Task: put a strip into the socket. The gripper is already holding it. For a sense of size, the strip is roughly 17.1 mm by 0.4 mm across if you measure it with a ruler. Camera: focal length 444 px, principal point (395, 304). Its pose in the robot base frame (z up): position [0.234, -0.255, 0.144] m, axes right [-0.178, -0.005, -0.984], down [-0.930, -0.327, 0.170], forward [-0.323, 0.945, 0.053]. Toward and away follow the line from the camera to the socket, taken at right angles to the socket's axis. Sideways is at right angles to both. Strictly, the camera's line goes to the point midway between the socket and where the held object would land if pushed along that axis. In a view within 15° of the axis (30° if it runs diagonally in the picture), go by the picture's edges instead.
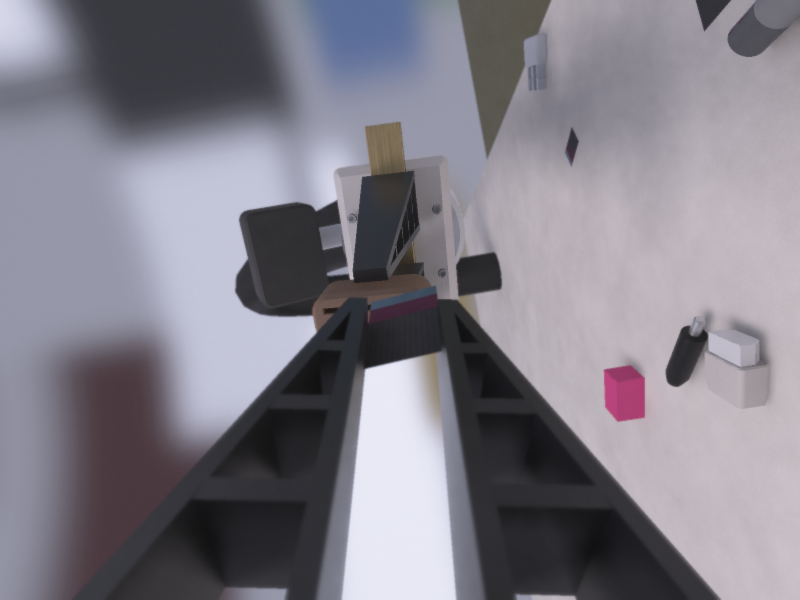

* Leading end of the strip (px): (403, 294)
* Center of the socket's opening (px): (352, 309)
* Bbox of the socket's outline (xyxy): [323, 304, 381, 314]
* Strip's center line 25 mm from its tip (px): (403, 355)
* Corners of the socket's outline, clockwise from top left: (323, 308), (381, 304), (381, 309), (324, 314)
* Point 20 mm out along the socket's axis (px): (338, 335)
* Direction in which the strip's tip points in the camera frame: [0.02, -0.52, 0.85]
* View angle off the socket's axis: 23 degrees
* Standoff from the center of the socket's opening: 20.9 mm
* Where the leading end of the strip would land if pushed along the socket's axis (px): (408, 272)
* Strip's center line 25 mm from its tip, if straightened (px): (394, 334)
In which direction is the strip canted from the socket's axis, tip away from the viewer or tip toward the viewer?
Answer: Toward
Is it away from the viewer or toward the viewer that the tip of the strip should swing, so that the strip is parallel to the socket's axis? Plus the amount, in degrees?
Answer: Away, 9 degrees
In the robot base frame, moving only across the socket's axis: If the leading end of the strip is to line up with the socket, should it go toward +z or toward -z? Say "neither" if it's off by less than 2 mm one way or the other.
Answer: +z
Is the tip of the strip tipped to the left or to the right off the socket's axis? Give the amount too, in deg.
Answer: Left, 8 degrees
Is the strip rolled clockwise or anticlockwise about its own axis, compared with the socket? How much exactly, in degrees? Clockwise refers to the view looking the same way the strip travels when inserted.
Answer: Anticlockwise, 10 degrees
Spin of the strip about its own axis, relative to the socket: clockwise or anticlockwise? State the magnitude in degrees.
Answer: Anticlockwise, 10 degrees
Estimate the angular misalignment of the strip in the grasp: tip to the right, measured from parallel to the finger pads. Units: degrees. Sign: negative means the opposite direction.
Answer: 0
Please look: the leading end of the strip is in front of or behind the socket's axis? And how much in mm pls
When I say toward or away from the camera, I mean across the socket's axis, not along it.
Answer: In front, 17.8 mm
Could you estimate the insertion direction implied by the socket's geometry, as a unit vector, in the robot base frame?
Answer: [0.00, 1.00, -0.10]
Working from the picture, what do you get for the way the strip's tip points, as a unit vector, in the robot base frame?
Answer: [0.21, 0.98, -0.06]
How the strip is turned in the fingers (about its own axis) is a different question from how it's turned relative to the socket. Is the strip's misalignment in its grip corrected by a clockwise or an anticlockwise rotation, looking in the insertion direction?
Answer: Clockwise
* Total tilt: 12 degrees
